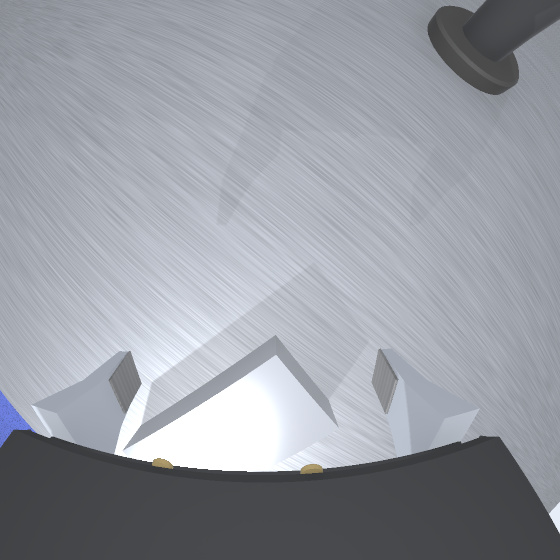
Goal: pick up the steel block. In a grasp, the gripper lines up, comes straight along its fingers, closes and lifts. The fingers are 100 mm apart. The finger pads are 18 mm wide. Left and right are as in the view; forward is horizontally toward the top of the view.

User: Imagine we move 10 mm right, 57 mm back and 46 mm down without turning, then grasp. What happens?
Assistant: A finger hits the steel block on the way in.

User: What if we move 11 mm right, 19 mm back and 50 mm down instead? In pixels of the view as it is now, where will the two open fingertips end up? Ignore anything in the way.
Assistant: (194, 365) and (360, 361)

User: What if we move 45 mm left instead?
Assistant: (62, 356) and (263, 370)
